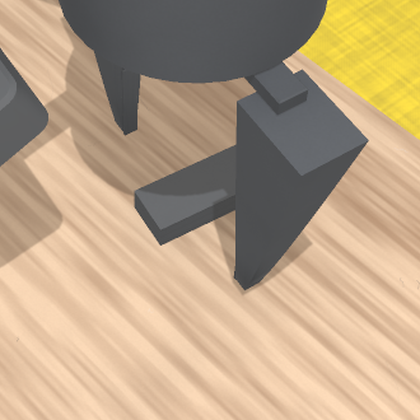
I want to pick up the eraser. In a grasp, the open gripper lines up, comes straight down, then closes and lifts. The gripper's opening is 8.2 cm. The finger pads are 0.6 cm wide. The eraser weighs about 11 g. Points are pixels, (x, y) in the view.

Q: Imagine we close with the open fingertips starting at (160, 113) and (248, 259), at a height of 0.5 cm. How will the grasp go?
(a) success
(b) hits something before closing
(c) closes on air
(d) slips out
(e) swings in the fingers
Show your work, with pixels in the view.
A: Way in: clear.
The fingers overlap it by 0.7 cm from their tips.
Width at the pads: 2.1 cm
Once gripped, the pads press on it head-on.
Weight: about 11 g
Center of mass: (204, 191), 0.1 cm horizontally from the middle of where it's gripped
The pads can hold that.
Answer: a
